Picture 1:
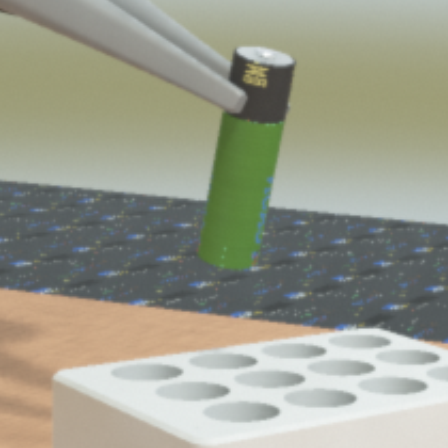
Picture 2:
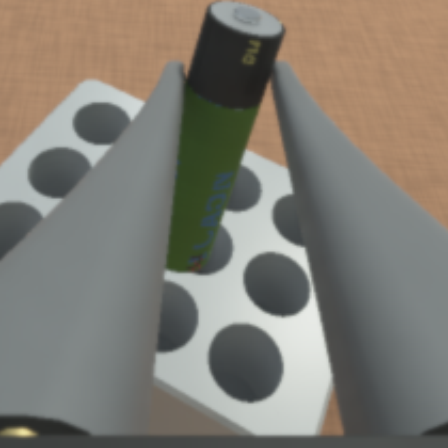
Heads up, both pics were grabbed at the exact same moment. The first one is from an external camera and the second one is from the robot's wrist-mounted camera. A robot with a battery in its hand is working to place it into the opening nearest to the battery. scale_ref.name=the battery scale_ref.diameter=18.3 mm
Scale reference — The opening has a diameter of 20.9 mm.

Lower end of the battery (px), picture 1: (227, 257)
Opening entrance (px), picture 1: (223, 361)
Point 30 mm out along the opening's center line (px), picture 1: (225, 265)
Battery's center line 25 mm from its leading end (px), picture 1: (241, 182)
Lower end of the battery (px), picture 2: (174, 246)
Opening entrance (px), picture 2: (161, 314)
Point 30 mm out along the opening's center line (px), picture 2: (177, 251)
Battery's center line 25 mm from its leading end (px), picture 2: (200, 165)
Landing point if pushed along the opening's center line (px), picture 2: (158, 314)
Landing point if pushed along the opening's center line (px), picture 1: (225, 360)

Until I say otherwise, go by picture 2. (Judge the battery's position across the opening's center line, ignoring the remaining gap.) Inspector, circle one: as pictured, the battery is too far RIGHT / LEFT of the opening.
Left

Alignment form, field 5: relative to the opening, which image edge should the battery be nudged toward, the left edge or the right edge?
Right edge

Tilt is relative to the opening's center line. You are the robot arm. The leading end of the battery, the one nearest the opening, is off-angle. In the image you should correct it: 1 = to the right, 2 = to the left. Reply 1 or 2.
1

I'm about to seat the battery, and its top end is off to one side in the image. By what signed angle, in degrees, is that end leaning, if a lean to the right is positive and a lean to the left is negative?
3°

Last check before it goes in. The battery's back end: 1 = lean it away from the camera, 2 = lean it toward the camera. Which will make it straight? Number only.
2

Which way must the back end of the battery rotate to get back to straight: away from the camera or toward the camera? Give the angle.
Toward the camera, 15°
